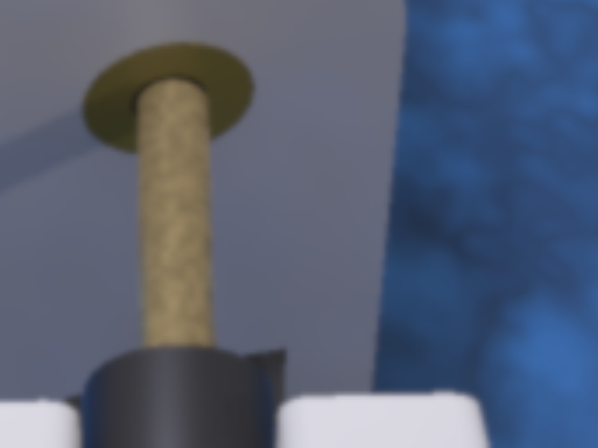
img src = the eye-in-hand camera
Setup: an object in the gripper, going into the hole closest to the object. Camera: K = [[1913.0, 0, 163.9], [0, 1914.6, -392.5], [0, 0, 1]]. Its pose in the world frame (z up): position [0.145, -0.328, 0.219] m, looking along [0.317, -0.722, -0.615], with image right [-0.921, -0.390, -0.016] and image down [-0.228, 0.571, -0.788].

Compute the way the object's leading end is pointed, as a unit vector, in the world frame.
[0.40, -0.92, 0.03]
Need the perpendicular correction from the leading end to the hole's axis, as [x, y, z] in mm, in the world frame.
[0.2, 0.1, -0.9]
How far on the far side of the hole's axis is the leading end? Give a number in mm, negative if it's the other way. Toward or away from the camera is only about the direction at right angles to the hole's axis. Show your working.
Leading end at [172, 93], hole at [168, 99]
Gap along the axis ≈ 0.4 mm
Pushed straight in, it lands at [171, 88]
Its miss has a component of 10.0 px towards the camera
Scale that way ≈ 10.88 px/mm
Offset = 10.0 / 10.88 = 0.9 mm
Answer: -0.9
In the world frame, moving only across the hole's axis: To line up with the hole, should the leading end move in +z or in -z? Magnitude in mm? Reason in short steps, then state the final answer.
Move right ≈ -0.3 mm, along [-0.84, -0.52, 0.11]
Move away from the camera ≈ 0.9 mm, along [-0.09, -0.06, -0.99]
z: -0.3 × 0.11 + 0.9 × -0.99 = -0.9 mm
Answer: -z, 0.9 mm
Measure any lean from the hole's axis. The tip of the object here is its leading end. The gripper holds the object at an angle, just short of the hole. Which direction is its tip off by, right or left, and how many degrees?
Right, 8 degrees
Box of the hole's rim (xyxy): [130, 74, 206, 124]
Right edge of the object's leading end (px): [197, 91]
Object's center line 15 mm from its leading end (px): [177, 338]
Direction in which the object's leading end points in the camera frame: [-0.01, -0.64, 0.77]
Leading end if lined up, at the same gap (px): [169, 104]
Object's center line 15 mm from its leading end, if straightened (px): [219, 330]
